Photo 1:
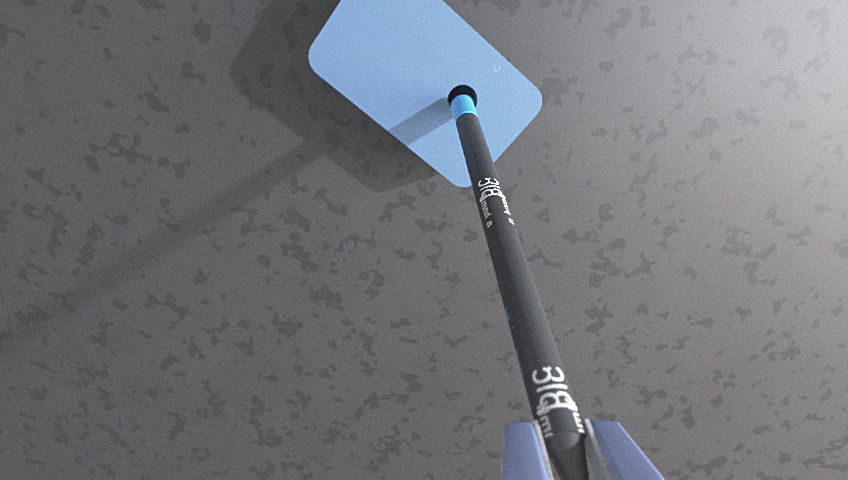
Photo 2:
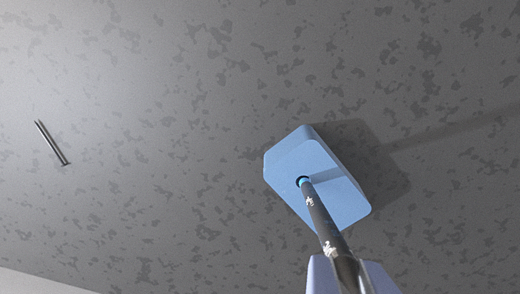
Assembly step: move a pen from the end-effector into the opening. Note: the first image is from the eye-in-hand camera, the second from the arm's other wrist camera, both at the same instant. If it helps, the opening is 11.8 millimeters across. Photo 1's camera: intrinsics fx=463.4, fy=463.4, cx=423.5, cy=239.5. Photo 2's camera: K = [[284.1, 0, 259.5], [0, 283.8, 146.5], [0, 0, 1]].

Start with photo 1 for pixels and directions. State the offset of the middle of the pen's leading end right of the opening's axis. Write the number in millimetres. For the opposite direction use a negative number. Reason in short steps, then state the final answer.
Leading end at (461,104), opening at (462,100)
Gap along the axis ≈ 2.9 mm
Pushed straight in, it lands at (461,103)
Its miss has a component of 1.0 px left
Scale that way ≈ 2.56 px/mm
Offset = 1.0 / 2.56 = 0.4 mm
Answer: -0.4

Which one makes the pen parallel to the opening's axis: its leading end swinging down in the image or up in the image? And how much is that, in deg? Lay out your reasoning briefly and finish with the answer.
Leading end at (461,104)
50 mm back along its center line: (484,180)
If it were straight, that would be at (470,127)
The difference has a component of 54.8 px down in the image
At about 3.33 px/mm, that's 54.8 / 3.33 = 16.5 mm
Its rear end leans asin(16.5 / 50) = 19° that way, so its leading end points up in the image
Answer: Down, 19°

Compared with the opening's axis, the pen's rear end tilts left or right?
Right

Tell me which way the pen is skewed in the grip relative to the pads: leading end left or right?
Left

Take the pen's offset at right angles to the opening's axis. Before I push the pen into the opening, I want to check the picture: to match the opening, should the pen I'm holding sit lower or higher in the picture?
higher
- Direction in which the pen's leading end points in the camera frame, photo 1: [-0.08, -0.68, 0.73]
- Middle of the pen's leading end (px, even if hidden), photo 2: (304,182)
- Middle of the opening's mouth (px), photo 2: (303,182)
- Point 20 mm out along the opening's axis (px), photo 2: (306,196)
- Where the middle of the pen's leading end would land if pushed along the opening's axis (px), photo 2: (304,181)
